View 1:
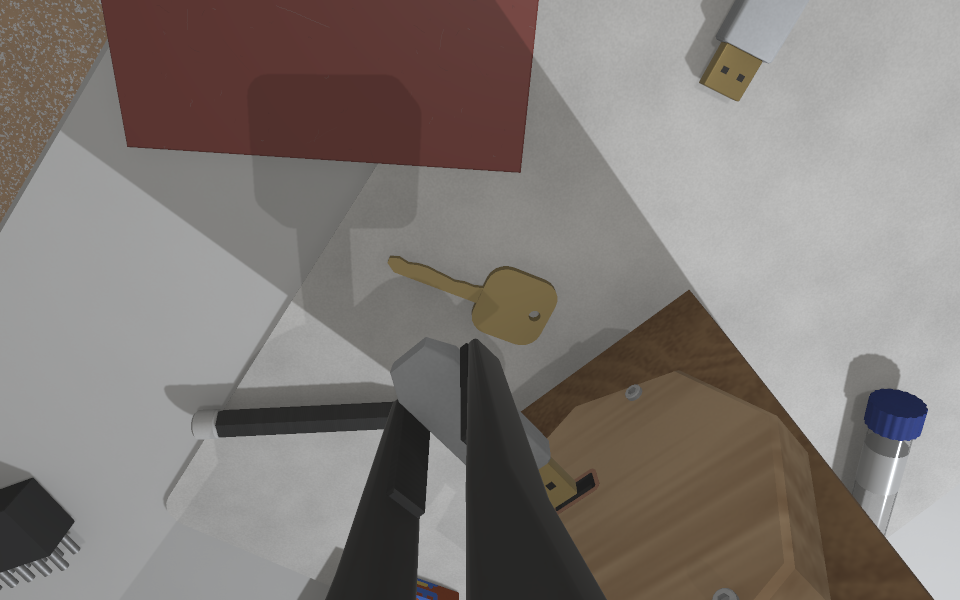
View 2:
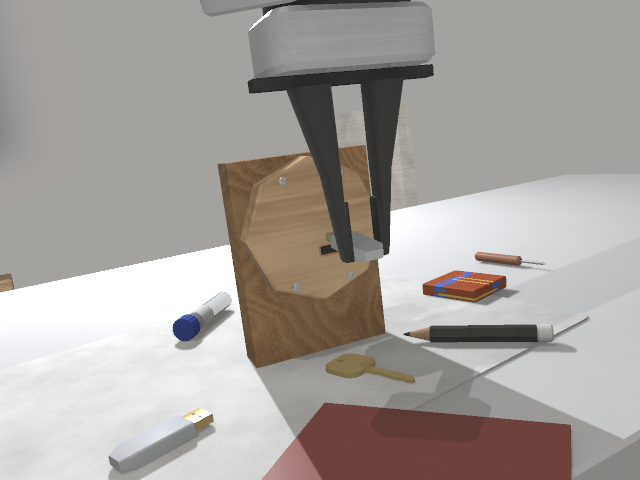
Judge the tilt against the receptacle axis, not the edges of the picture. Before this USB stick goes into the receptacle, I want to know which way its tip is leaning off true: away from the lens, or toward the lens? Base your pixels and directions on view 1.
Toward the lens
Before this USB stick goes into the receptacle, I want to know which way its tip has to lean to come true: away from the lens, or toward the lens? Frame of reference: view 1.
Away from the lens
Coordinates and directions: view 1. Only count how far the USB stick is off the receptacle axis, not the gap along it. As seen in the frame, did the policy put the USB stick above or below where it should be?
Below
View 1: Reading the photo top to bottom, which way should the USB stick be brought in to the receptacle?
Toward the top
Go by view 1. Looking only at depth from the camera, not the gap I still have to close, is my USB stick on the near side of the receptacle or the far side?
It's on the near side.
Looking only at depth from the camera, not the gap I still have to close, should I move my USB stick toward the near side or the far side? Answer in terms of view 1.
Toward the far side.
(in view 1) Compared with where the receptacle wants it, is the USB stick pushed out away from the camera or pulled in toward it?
Pulled in
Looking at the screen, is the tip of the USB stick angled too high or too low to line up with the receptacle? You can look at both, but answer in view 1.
Too low
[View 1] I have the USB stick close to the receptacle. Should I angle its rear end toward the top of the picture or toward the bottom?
Bottom
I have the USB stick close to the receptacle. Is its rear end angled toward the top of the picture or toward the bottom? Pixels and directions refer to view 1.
Top
